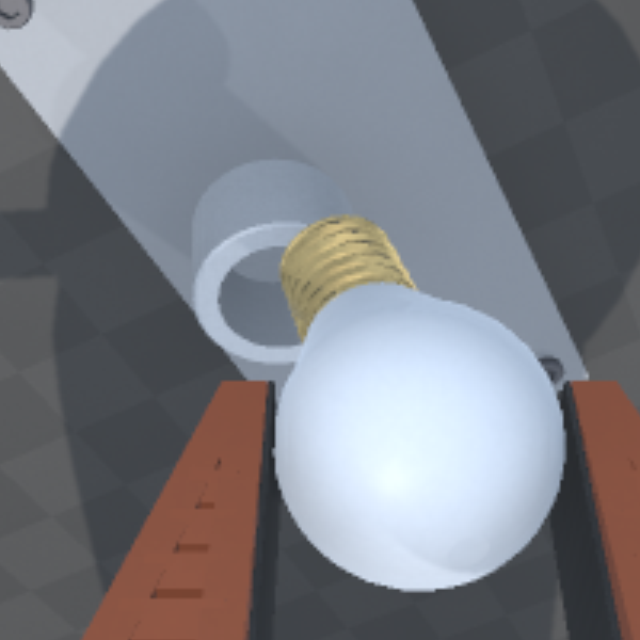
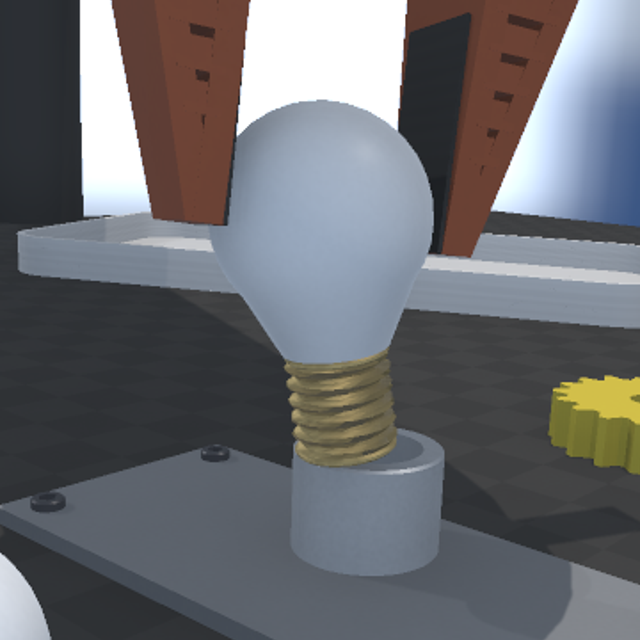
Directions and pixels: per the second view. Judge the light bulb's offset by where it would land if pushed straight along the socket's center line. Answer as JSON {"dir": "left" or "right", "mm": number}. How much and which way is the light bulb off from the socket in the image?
{"dir": "left", "mm": 3.1}

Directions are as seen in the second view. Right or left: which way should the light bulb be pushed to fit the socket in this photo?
It should be pushed to the right.

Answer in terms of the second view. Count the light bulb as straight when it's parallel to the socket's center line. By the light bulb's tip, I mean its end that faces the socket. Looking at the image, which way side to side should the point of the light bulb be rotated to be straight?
Left

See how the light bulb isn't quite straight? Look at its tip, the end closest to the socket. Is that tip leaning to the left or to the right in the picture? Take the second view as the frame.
Right

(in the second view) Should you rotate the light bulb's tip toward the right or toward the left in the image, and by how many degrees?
Toward the left, 8.0°

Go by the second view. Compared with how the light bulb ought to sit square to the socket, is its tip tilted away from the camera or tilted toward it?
Away from the camera

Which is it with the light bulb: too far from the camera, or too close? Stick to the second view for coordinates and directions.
Too close to the camera, 8.5 mm.

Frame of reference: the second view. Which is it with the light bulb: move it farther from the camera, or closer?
Move it farther from the camera, 8.5 mm.
